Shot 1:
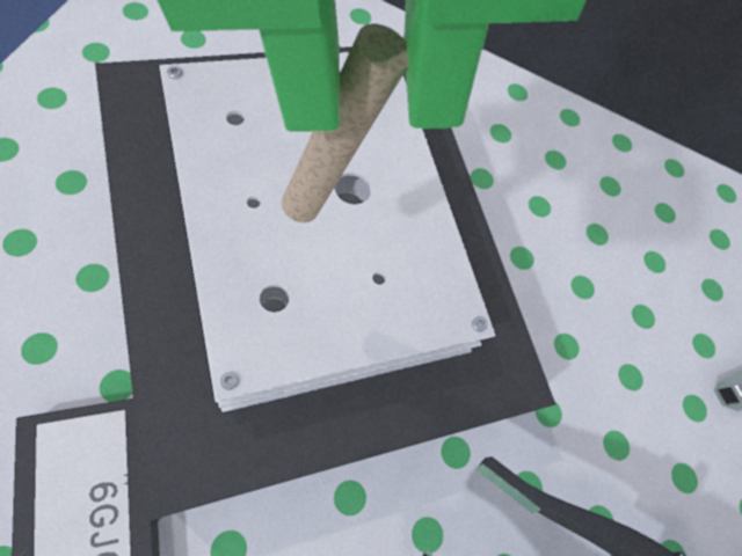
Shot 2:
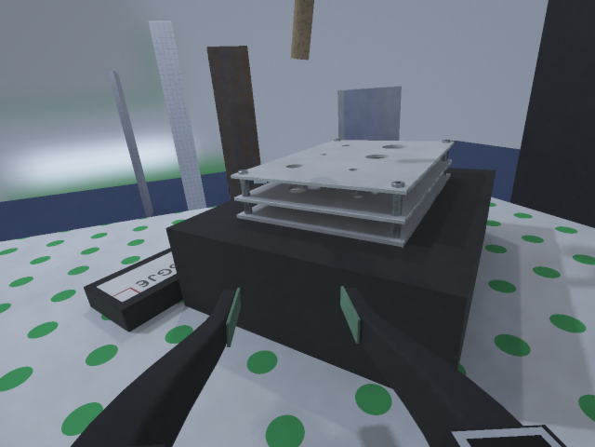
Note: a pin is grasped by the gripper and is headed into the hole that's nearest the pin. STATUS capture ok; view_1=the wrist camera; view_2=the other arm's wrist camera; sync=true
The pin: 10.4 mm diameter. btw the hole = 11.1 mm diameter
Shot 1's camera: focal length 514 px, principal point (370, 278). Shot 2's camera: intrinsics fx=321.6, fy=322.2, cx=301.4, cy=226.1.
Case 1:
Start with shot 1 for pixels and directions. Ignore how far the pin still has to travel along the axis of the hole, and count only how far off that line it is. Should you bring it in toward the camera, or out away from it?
In toward the camera
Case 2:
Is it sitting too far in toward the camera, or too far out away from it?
Too far out away from it
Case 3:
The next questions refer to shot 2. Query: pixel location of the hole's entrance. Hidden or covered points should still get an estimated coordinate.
(294, 166)
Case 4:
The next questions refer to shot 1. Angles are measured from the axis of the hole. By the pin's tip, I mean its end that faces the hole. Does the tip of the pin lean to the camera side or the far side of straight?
It leans to the camera side, by 2°.
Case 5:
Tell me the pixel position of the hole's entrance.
(274, 298)
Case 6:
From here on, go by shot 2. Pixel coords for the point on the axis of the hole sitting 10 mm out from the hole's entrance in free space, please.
(293, 150)
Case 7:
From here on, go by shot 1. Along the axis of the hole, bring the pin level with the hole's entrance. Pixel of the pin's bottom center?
(291, 287)
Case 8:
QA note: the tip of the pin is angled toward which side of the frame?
Left
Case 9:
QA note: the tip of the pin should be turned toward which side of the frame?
Right
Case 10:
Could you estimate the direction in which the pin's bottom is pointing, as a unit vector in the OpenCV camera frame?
[-0.38, 0.37, 0.85]
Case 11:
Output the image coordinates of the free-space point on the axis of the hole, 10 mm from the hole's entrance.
(274, 288)
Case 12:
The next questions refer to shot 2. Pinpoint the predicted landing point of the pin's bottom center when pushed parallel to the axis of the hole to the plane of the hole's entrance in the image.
(306, 165)
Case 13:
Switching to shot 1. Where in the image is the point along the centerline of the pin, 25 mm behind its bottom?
(329, 150)
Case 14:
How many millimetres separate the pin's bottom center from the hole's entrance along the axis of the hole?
61.5 mm
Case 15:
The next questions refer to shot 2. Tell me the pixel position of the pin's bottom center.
(299, 58)
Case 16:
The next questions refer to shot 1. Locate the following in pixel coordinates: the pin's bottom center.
(300, 205)
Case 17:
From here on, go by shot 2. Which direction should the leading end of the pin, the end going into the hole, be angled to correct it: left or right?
right
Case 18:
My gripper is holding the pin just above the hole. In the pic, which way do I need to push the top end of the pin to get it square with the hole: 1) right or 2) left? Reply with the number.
2
